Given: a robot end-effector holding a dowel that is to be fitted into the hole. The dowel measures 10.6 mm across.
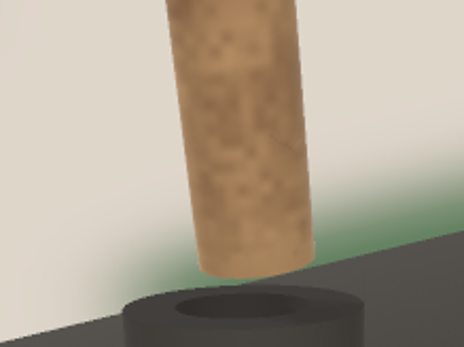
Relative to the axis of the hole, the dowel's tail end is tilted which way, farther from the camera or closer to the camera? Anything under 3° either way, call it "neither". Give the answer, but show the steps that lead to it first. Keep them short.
If it were straight, the dowel would be seen about 82° from end-on
It's seen about 74° from end-on
Its tail end leans 82 - 74 = 8° closer to the camera, so its leading end points farther from the camera
=> Closer
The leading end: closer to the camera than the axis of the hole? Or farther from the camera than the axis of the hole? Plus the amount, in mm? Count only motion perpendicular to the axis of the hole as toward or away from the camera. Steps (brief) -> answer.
Leading end at [256, 260], hole at [243, 305]
Gap along the axis ≈ 3.9 mm
Pushed straight in, it lands at [258, 303]
Its miss has a component of 1.4 px farther from the camera
Scale that way ≈ 2.0 px/mm
Offset = 1.4 / 2.0 = 0.7 mm
=> 0.7 mm farther
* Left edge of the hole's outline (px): [174, 307]
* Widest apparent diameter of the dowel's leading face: 116 px
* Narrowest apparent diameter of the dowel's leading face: 33 px
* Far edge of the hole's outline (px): [243, 293]
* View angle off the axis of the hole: 80°
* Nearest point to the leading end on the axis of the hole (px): [241, 261]
